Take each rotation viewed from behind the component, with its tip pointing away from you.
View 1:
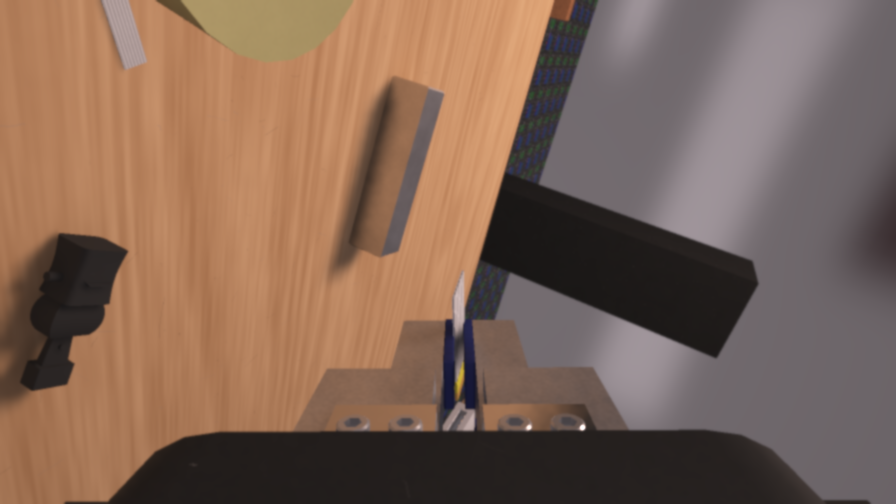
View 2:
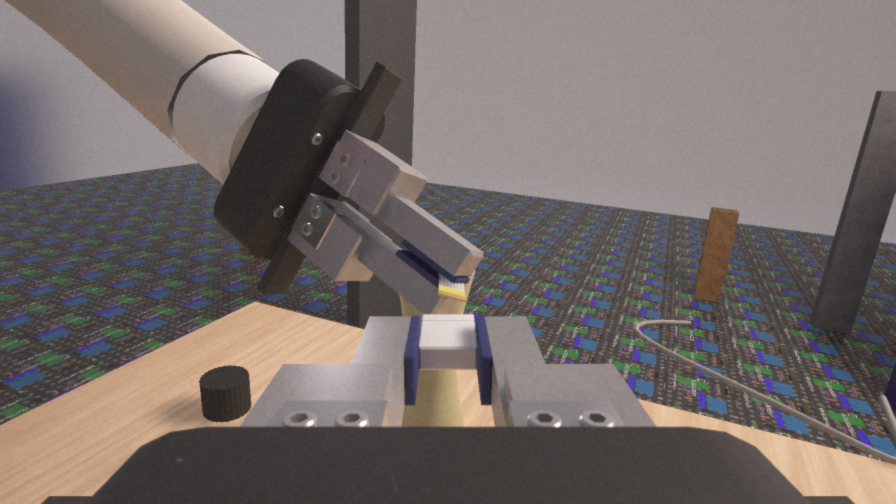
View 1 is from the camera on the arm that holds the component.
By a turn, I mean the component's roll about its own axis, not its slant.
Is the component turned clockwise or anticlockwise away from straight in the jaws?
clockwise
